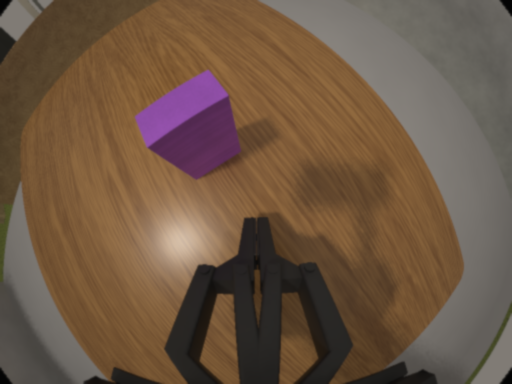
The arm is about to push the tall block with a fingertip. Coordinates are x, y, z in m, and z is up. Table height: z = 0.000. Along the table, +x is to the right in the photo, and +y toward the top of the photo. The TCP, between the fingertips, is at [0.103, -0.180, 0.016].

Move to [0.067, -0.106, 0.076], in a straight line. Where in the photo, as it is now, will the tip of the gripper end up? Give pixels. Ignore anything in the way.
[169, 41]

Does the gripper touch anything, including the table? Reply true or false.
true
